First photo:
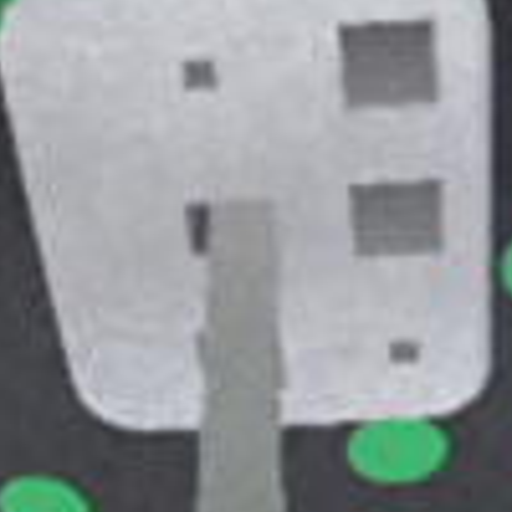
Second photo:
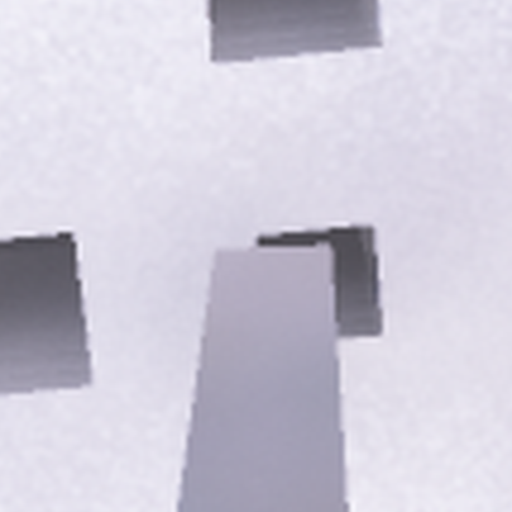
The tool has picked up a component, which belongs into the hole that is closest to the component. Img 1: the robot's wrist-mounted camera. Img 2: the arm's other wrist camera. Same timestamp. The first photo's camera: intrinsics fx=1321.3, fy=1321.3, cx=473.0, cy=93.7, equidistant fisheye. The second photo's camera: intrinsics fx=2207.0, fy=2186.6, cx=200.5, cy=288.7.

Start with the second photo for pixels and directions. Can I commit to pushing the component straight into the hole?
Not yet. Tilt the component's tail end 3.3 degrees further from the camera, pivoting on its tip. Turn it 3.4 degrees anticlockwise, as seen from its tail end. Move the component 3 mm to the right and 1 mm nearer to the camera. Then slide it straight in.
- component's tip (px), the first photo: x=244, y=225
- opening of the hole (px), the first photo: x=220, y=228
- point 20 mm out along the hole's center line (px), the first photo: x=209, y=333
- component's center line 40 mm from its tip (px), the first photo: x=242, y=471
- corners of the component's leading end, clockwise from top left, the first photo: x=210, y=201, x=275, y=199, x=277, y=249, x=214, y=250
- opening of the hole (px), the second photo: x=320, y=285
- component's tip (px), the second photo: x=275, y=302
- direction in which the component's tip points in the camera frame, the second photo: [0.04, -0.26, 0.96]
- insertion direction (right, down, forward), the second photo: [0.00, -0.31, 0.95]
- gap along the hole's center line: 1 mm
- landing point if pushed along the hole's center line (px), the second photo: x=274, y=300
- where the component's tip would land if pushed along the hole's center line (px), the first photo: x=244, y=223
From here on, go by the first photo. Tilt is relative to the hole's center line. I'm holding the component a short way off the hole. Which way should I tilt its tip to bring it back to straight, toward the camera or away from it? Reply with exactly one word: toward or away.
away
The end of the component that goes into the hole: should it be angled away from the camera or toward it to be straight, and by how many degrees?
Away from the camera, 2.9°
